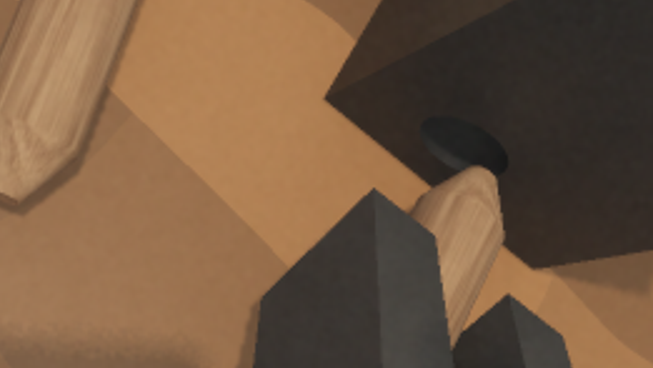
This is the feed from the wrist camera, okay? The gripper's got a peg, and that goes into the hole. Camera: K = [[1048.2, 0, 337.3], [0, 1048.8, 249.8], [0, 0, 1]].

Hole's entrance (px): [463, 147]
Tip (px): [481, 175]
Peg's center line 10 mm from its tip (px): [451, 237]
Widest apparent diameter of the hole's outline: 96 px
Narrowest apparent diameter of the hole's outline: 48 px
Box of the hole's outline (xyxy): [419, 115, 508, 176]
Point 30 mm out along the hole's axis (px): [364, 339]
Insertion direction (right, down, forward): [0.44, -0.82, 0.37]
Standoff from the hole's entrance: 2.3 mm
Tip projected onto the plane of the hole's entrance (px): [488, 162]
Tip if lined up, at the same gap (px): [456, 160]
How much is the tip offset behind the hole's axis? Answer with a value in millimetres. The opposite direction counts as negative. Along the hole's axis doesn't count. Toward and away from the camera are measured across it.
0.6
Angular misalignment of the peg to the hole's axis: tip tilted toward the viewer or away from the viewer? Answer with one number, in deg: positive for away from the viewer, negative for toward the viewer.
-0.2
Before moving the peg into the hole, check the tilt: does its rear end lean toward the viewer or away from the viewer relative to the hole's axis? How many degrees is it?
0.2° away
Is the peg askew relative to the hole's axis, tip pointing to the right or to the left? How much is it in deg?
0.4° left
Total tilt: 0.4°
